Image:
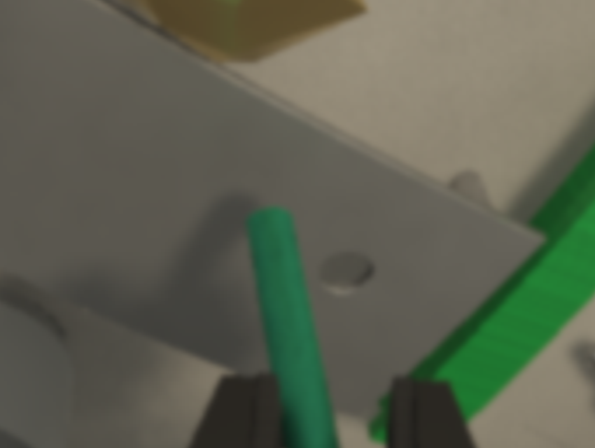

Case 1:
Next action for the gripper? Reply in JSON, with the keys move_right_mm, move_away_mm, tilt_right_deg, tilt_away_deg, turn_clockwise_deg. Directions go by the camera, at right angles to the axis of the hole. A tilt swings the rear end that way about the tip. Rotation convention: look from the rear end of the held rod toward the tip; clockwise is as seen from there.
{"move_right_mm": 8.6, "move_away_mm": 17.1, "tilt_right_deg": -3, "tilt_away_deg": -15, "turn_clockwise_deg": 0}
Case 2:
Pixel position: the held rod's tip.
(269, 221)
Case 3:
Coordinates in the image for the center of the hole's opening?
(345, 272)
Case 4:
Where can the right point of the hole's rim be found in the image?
(372, 268)
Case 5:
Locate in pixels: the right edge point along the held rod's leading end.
(293, 217)
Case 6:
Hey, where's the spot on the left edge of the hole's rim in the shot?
(319, 276)
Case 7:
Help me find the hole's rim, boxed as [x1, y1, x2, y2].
[319, 253, 372, 290]
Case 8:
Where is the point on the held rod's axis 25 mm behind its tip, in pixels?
(304, 407)
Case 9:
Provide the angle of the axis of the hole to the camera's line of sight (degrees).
44 degrees
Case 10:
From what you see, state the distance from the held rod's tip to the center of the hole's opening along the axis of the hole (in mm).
7.1 mm
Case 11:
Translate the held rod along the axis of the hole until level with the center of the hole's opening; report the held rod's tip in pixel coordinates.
(265, 184)
